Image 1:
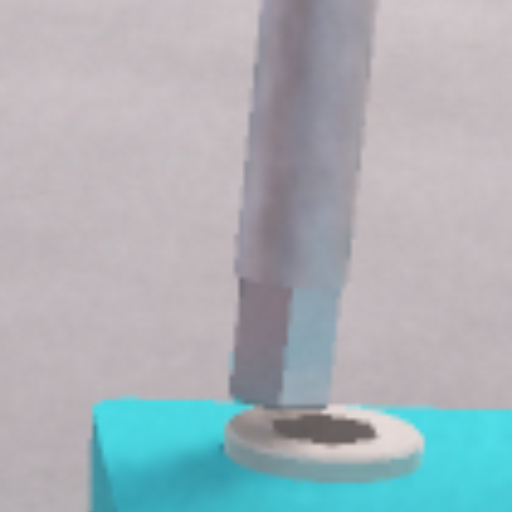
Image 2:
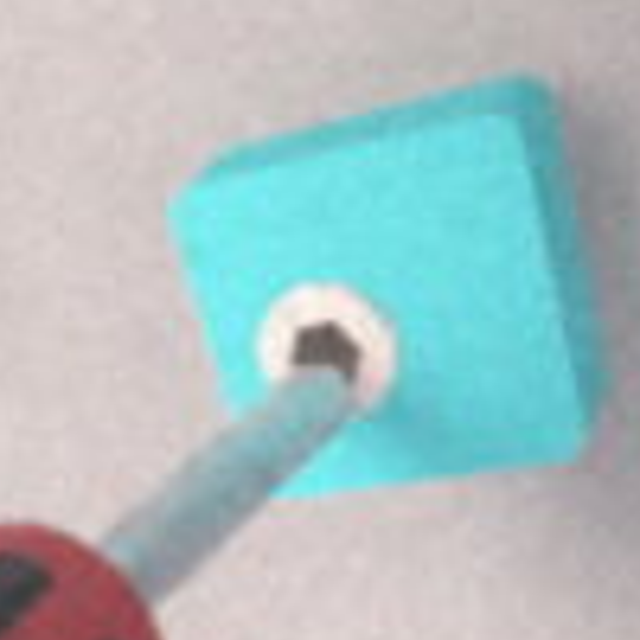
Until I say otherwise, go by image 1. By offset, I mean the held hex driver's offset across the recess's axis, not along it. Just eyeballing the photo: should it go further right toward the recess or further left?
It should go further right.

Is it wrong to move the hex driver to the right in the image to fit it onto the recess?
No

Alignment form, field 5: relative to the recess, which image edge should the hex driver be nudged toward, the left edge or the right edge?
Right edge

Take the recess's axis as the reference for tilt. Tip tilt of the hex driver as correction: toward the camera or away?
As correction, the tip should be tilted 6.0° away from the camera.

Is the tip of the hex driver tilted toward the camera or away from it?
toward

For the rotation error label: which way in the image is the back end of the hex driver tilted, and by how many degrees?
Right, 2.8°

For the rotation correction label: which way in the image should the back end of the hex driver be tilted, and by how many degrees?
Left, 2.8°
